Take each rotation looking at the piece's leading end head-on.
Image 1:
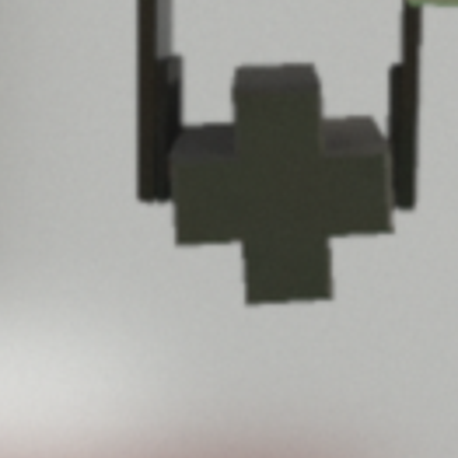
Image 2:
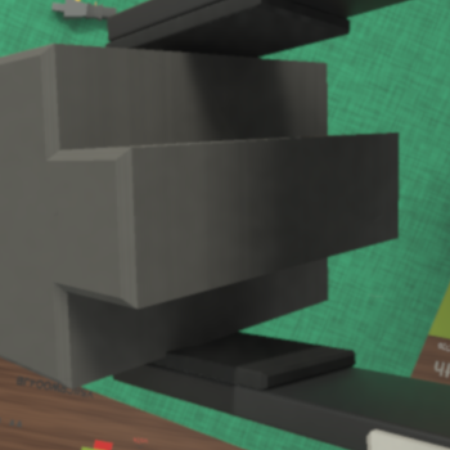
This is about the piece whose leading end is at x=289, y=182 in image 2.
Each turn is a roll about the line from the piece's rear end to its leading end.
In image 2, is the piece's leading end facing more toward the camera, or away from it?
away
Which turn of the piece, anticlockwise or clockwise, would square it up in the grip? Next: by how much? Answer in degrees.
4° clockwise
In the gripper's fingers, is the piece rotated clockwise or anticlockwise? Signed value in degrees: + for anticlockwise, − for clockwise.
4
